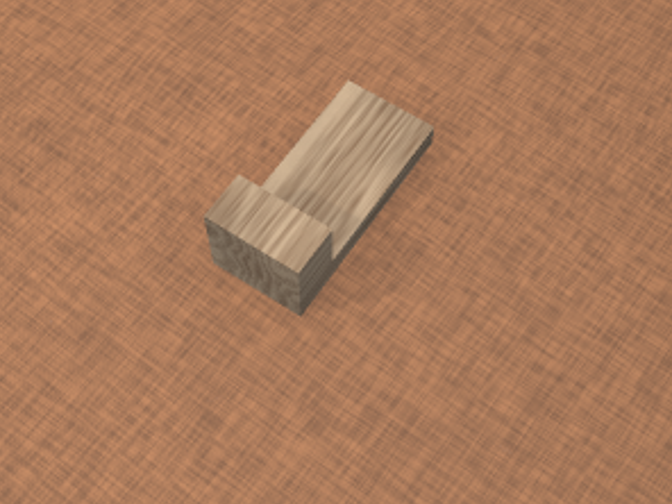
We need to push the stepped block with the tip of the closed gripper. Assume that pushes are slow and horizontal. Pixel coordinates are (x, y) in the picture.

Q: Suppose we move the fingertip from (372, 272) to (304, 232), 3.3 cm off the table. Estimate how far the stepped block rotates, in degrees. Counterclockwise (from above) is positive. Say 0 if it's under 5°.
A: -16
